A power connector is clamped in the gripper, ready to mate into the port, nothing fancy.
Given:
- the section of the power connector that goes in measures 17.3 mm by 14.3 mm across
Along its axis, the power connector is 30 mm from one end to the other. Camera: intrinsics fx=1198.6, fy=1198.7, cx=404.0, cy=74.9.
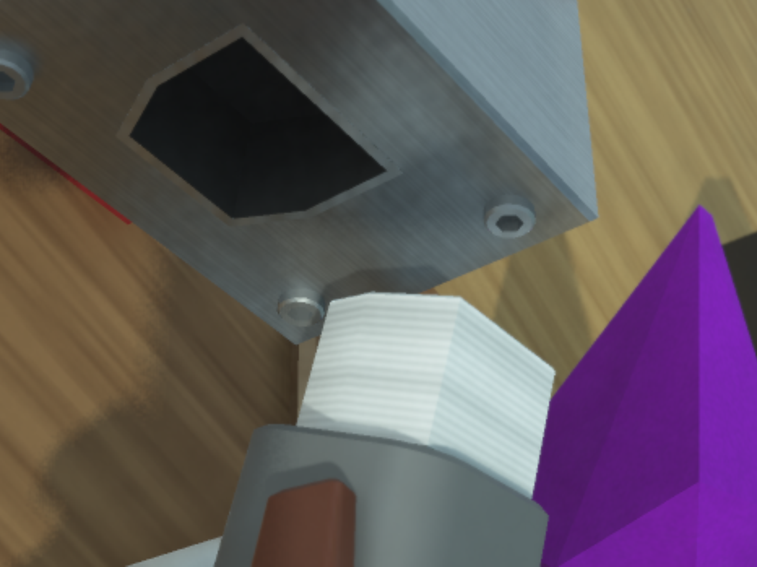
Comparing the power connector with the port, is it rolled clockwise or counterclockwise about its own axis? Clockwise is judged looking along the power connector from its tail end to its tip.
Clockwise
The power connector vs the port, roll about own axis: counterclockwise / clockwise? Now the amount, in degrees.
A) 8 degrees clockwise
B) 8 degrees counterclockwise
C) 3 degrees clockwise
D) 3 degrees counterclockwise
A
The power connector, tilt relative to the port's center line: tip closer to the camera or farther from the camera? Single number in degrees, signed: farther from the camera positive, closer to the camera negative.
-21
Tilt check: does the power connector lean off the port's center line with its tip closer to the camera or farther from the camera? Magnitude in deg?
21 degrees closer
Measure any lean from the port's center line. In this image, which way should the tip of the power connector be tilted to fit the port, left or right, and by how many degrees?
Left, 9 degrees
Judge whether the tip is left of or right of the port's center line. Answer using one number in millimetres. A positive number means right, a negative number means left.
17.2
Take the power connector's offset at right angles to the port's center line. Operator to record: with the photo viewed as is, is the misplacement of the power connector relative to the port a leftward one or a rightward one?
Rightward
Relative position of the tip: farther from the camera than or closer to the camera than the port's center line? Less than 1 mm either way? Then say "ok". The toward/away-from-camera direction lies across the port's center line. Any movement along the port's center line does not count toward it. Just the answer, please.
Farther
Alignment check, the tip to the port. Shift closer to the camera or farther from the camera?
Closer
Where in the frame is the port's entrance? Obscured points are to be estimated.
(248,143)
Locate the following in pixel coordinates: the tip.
(437,328)
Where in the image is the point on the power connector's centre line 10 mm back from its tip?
(409,446)
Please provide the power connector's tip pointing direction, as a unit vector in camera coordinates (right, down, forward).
[0.23, -0.87, 0.44]
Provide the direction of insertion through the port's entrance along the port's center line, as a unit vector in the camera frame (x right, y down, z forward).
[0.04, -0.68, 0.73]
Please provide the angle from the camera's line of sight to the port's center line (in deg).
47
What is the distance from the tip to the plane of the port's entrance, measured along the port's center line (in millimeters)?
6.8
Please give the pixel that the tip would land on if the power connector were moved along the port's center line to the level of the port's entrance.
(438,265)
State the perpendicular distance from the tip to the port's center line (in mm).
21.7
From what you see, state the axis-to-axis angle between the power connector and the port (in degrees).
23
